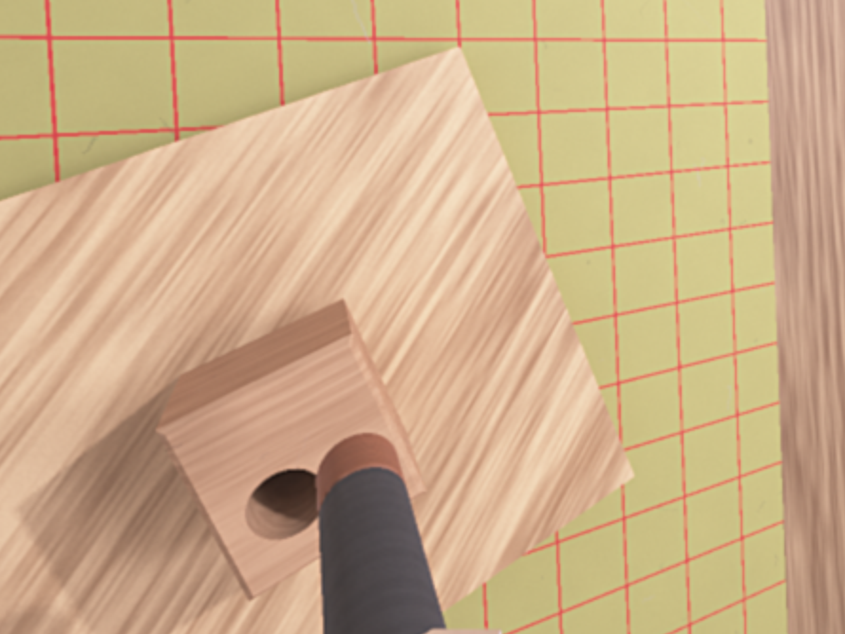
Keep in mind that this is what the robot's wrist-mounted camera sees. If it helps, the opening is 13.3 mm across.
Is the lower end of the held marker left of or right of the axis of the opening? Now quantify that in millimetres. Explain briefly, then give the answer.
Leading end at [357, 467], opening at [286, 504]
Gap along the axis ≈ 31.7 mm
Pushed straight in, it lands at [346, 398]
Its miss has a component of 66.8 px right
Scale that way ≈ 6.05 px/mm
Offset = 66.8 / 6.05 = 11.0 mm
Final answer: Right, 11.0 mm
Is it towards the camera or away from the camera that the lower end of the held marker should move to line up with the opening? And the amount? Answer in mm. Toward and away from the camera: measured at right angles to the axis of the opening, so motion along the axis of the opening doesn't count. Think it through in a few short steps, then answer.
Leading end at [357, 467], opening at [286, 504]
Gap along the axis ≈ 31.7 mm
Pushed straight in, it lands at [346, 398]
Its miss has a component of 89.5 px towards the camera
Scale that way ≈ 5.07 px/mm
Offset = 89.5 / 5.07 = 17.7 mm
Final answer: Away, 17.7 mm
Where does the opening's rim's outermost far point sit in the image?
[288, 538]
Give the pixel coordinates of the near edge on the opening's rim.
[284, 469]
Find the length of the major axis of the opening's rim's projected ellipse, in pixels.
87 px
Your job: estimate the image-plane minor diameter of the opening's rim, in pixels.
64 px
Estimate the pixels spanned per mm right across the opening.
6.3
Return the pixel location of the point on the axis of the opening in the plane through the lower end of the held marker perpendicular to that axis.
[283, 602]
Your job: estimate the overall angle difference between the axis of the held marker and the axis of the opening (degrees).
0 deg
